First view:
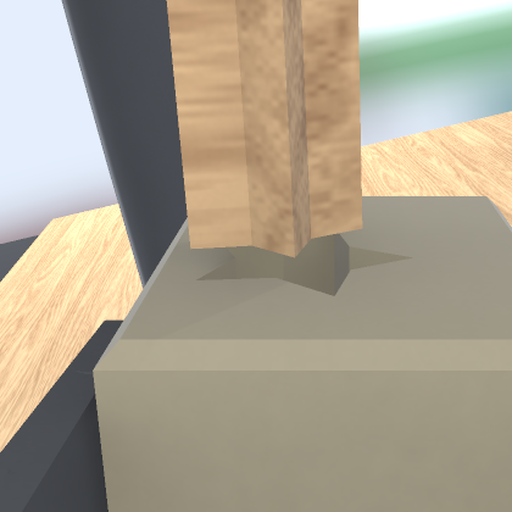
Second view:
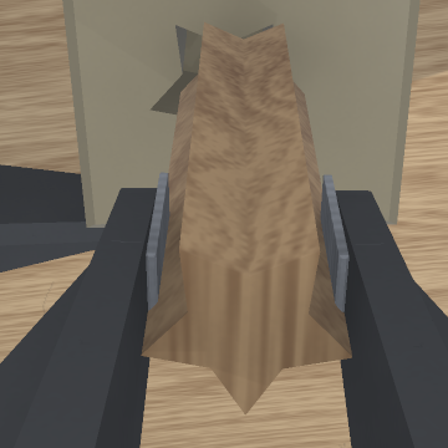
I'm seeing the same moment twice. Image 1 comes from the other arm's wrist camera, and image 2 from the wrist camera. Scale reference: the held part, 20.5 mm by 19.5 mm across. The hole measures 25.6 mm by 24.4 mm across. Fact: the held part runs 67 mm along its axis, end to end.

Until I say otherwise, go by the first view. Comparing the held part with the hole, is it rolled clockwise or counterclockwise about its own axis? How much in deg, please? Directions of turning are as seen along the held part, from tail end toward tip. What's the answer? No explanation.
clockwise, 1.0°
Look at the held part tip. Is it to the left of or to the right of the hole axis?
left
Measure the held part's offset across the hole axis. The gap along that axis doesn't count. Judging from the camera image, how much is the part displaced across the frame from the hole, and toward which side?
3.1 mm toward the left
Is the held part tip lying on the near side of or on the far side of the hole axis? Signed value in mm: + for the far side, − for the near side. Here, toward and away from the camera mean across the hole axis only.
3.2
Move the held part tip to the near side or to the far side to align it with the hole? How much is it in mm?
near side, 3.2 mm
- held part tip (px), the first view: (272, 230)
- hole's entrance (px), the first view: (298, 257)
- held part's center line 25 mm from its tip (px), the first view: (259, 10)
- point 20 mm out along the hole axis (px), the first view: (296, 82)
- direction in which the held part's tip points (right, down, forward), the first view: [0.03, 0.93, 0.36]
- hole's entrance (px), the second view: (225, 86)
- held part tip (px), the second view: (242, 74)
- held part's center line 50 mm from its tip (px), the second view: (245, 234)
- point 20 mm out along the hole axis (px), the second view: (225, 140)
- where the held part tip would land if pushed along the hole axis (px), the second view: (242, 68)
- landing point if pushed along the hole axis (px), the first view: (272, 250)
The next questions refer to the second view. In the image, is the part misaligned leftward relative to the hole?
No
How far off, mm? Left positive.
-3.0 mm
